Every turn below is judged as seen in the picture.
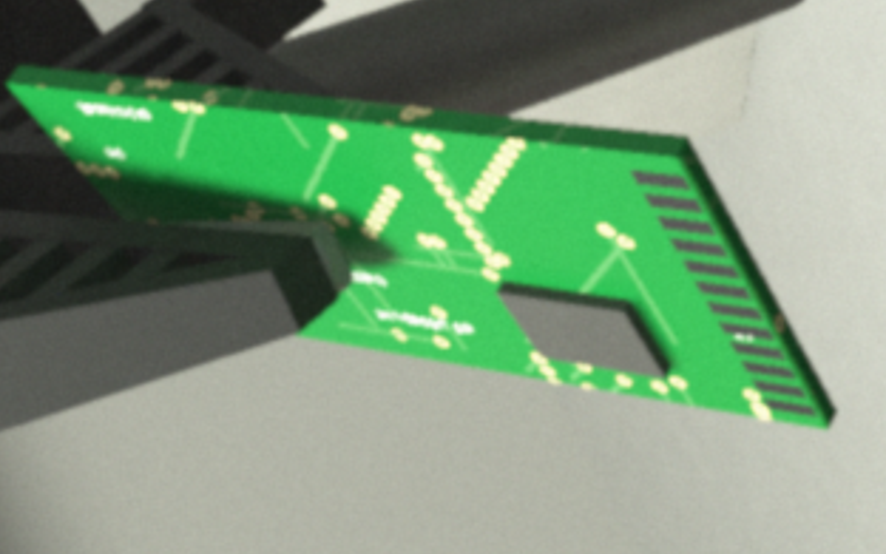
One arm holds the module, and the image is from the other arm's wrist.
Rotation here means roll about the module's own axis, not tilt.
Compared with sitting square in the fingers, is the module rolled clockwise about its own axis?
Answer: No
